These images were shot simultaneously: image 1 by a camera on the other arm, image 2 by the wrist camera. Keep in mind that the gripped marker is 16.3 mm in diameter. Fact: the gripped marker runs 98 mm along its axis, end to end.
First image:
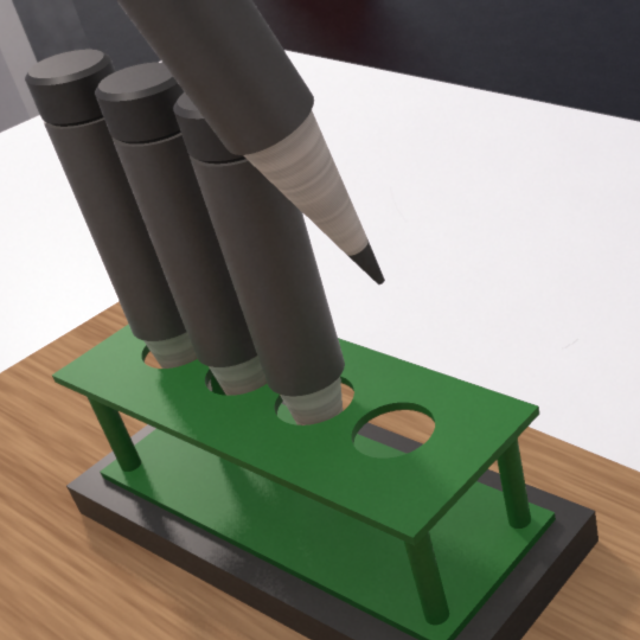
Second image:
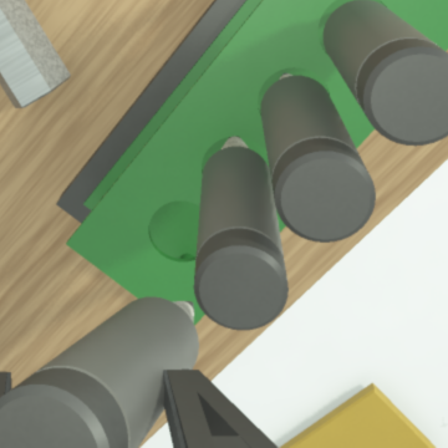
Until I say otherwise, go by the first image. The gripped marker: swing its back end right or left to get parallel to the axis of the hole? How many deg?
Right, 17.4 deg

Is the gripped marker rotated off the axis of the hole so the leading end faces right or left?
Right

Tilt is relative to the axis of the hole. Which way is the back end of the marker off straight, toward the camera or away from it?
Toward the camera, by 4.9°.

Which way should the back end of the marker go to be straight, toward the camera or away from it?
Away from the camera, by 4.9°.

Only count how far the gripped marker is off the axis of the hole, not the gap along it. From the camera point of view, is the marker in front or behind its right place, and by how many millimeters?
Behind, 2.6 mm

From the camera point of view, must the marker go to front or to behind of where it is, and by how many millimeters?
To front, 2.6 mm
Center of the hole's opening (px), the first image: (393, 429)
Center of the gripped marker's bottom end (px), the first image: (381, 281)
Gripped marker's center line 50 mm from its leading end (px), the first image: (225, 57)
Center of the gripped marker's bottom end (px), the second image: (190, 304)
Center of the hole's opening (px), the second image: (181, 231)
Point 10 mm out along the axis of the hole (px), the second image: (179, 247)
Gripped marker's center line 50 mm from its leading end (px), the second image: (138, 358)
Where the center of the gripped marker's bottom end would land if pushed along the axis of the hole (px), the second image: (194, 246)
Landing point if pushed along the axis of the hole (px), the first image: (413, 415)

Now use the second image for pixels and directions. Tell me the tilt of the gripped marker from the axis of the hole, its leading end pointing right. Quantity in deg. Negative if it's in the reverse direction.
9.3

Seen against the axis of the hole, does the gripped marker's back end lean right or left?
Left
